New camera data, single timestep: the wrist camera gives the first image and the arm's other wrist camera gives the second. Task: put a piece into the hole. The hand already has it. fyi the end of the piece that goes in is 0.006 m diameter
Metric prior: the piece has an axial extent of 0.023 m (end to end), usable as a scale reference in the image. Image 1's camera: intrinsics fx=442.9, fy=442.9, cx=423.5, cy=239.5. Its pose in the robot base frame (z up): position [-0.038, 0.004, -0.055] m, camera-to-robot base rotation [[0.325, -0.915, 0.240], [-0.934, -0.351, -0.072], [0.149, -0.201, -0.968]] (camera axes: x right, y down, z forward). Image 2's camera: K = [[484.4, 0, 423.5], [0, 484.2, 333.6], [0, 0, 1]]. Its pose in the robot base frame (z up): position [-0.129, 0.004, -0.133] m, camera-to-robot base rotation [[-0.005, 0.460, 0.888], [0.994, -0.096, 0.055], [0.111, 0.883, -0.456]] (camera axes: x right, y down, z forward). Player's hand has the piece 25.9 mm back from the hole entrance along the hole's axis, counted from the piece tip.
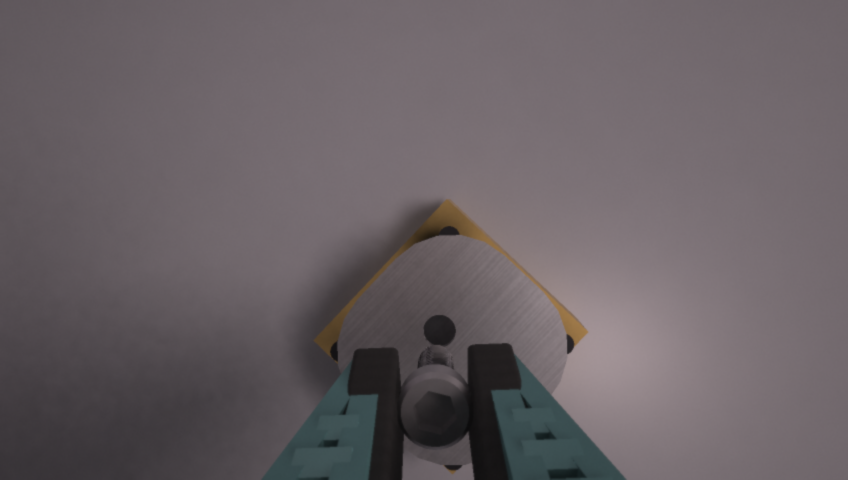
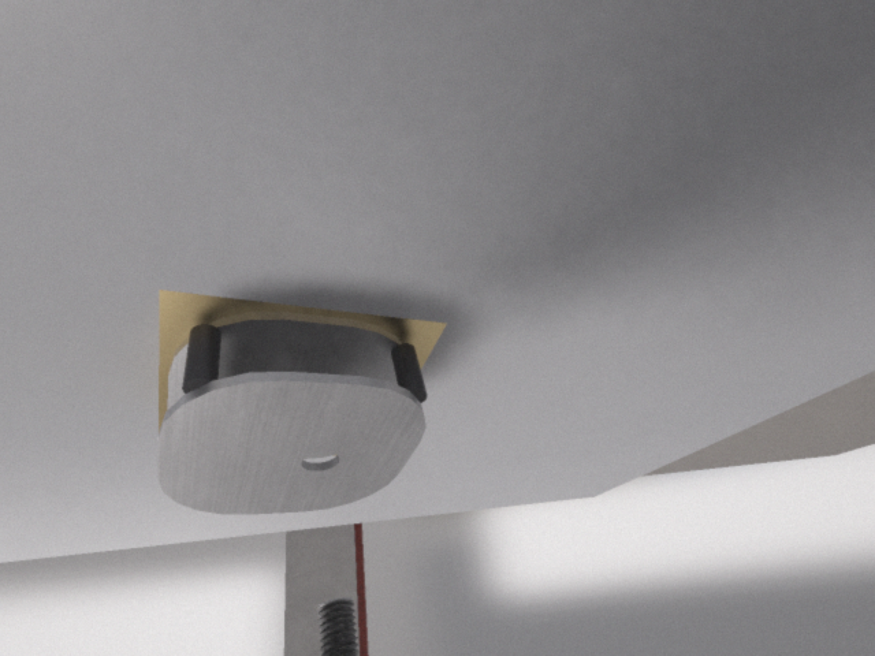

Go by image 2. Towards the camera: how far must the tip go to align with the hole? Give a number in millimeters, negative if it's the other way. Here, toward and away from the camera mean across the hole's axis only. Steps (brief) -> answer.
Tip at (335, 603), hole at (320, 461)
Gap along the axis ≈ 25.9 mm
Pushed straight in, it lands at (323, 460)
Its miss has a component of 1.2 px closer to the camera
Scale that way ≈ 2.46 px/mm
Offset = 1.2 / 2.46 = 0.5 mm
Final answer: -0.5

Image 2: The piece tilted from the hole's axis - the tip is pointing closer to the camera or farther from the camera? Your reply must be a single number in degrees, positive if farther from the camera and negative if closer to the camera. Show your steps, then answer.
If it were straight, the piece would be seen about 76° from end-on
It's seen about 76° from end-on
Its back end leans 76 - 76 = 0°
Final answer: 0

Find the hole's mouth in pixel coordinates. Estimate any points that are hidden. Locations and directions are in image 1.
(439, 331)

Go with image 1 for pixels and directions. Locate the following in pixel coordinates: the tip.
(435, 361)

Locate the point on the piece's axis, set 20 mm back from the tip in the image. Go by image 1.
(435, 403)

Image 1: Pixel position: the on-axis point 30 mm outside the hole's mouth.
(440, 367)

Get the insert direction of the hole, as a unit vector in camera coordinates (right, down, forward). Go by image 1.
[0.03, 0.01, 1.00]

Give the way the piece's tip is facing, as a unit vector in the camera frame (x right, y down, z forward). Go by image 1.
[0.03, 0.01, 1.00]

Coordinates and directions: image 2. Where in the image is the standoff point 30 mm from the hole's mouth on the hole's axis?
(334, 633)

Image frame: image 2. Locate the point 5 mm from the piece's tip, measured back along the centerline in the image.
(338, 637)

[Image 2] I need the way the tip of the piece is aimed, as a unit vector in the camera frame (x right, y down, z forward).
[-0.21, -0.73, 0.65]

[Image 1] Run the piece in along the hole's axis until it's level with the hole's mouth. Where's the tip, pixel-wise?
(436, 331)
